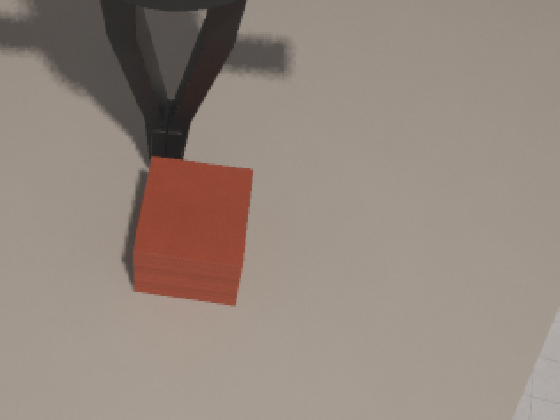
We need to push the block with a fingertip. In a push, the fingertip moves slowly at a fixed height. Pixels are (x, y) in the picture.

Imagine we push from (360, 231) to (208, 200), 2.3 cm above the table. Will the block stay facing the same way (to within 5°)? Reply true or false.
false
